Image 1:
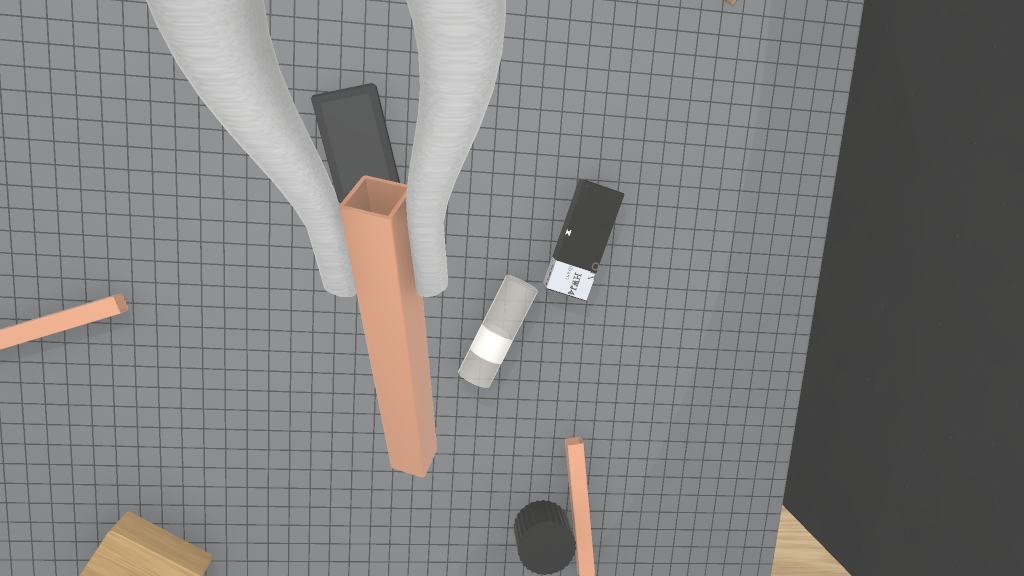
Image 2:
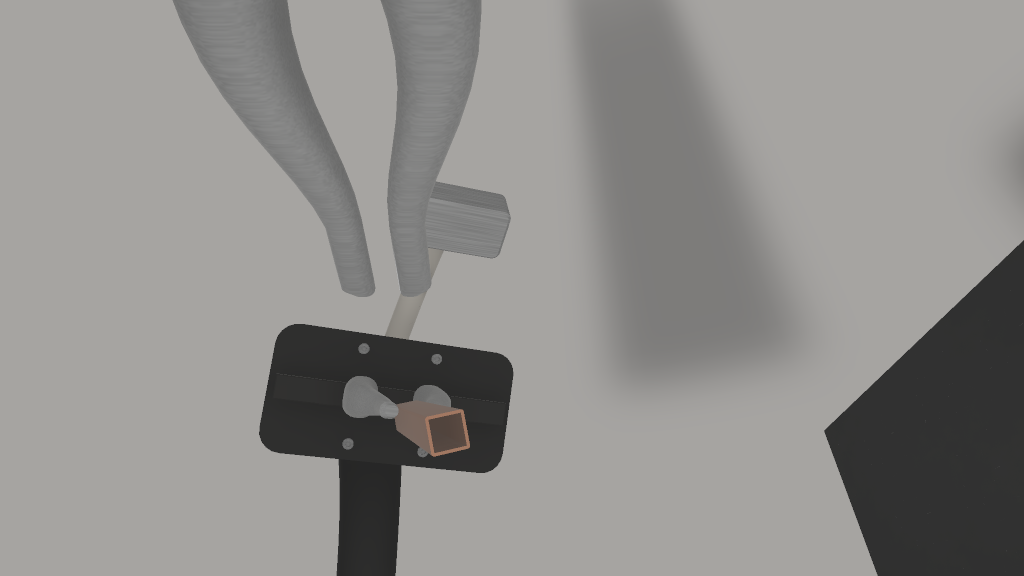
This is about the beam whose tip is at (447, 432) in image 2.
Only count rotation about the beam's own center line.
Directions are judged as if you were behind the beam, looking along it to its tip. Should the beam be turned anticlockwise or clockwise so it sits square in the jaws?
anticlockwise
